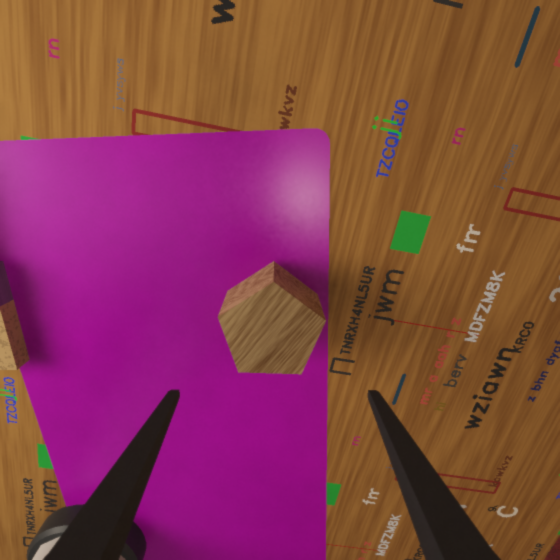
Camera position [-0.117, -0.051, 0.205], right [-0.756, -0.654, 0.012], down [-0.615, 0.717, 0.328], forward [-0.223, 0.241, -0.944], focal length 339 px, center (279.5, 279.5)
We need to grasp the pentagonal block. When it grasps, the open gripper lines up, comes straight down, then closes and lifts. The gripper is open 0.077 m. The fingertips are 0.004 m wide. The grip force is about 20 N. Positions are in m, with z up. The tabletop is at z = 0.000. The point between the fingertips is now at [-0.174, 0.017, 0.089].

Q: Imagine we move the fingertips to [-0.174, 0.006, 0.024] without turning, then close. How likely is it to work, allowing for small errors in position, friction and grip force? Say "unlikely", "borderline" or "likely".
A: borderline

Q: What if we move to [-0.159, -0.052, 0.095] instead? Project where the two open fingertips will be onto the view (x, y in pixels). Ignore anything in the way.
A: [258, 248] and [488, 250]

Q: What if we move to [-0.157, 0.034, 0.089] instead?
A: [121, 396] and [309, 397]
